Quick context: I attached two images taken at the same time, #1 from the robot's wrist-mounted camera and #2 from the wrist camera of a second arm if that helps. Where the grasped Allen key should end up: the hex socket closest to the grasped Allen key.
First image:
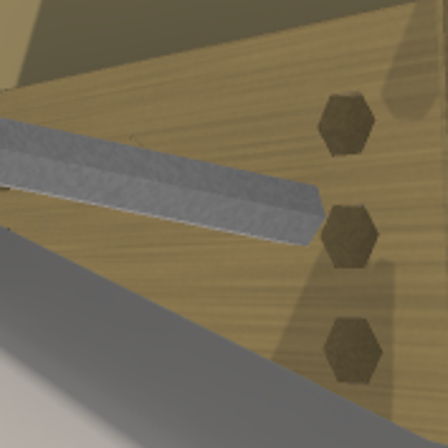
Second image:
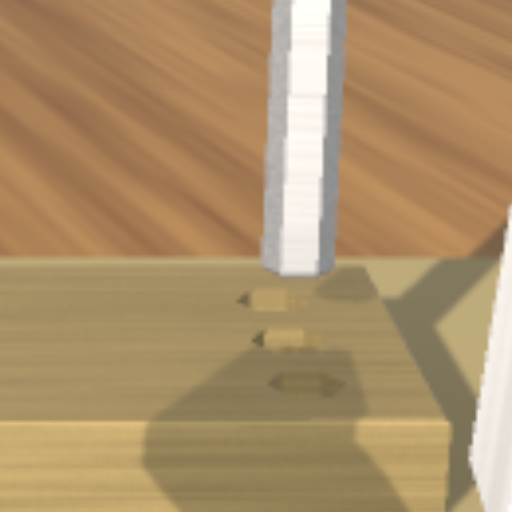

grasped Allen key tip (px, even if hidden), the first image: (301, 215)
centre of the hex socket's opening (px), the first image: (348, 235)
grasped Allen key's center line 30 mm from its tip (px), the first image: (57, 164)
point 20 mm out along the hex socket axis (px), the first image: (189, 223)
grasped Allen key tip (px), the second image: (297, 271)
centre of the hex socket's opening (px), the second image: (288, 340)
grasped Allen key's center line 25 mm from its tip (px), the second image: (309, 24)
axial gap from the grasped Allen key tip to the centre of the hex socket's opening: 6.8 mm
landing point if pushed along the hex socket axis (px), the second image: (294, 334)
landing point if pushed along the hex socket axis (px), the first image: (354, 219)
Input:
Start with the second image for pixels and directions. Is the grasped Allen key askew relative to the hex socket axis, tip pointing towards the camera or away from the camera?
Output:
towards
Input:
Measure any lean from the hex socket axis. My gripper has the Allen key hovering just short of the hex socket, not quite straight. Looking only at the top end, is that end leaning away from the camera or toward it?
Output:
Away from the camera.
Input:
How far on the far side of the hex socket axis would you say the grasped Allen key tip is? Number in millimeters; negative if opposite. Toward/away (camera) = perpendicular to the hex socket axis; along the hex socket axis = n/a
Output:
1.8
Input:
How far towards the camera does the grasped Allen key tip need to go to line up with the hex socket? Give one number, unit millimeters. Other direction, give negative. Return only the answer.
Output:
1.8
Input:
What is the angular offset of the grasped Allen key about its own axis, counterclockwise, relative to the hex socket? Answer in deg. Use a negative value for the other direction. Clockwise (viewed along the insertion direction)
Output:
-7
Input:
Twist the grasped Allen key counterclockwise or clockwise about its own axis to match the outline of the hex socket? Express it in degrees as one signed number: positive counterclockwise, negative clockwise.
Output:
7
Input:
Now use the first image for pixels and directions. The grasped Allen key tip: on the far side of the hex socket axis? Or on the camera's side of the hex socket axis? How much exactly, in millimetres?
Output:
camera's side, 0.7 mm
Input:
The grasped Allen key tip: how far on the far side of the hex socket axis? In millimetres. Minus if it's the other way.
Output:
-0.7
